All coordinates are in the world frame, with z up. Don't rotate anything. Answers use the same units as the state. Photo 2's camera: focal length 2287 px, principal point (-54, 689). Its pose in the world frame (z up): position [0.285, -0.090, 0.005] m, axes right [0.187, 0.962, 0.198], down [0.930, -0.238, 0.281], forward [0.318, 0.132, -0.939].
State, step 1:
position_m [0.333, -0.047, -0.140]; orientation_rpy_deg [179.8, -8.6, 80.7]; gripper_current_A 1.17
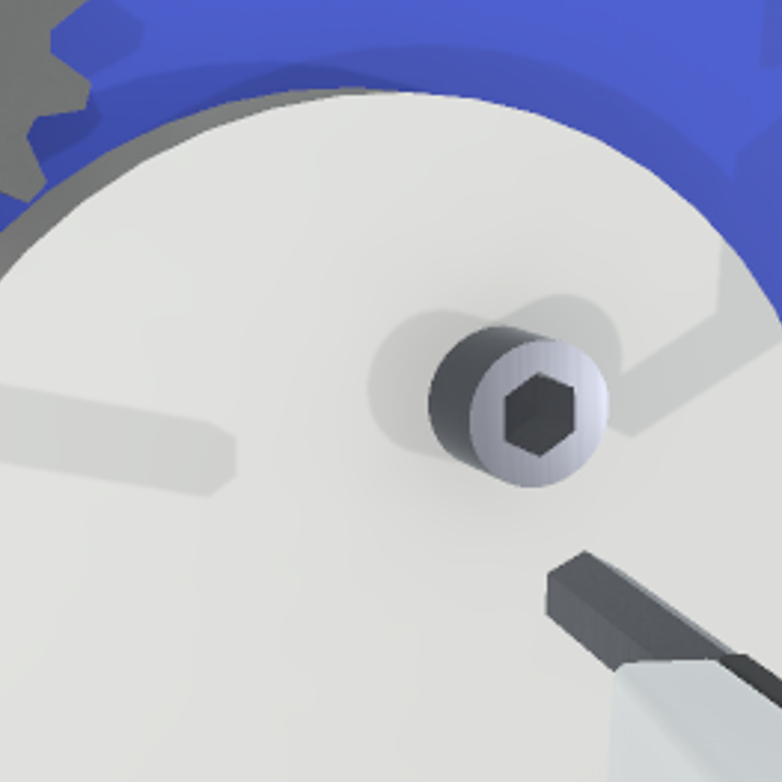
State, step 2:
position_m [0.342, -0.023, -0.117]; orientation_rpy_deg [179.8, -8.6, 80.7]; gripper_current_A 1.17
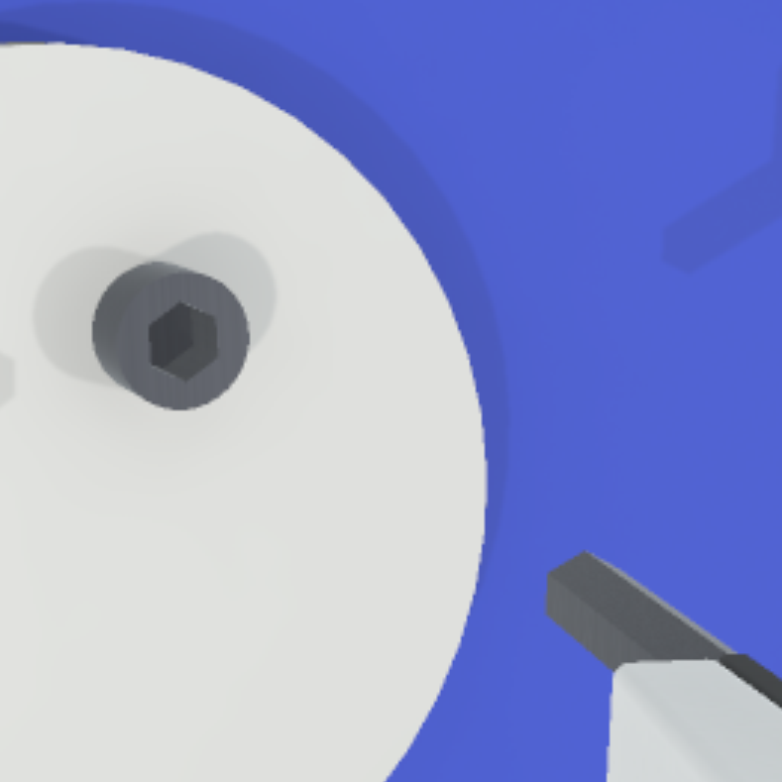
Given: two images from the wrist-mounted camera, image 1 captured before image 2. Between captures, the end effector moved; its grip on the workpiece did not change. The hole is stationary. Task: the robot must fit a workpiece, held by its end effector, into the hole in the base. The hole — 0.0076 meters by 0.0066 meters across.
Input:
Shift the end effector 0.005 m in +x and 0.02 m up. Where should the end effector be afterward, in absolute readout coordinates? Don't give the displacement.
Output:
[0.347, -0.023, -0.097]
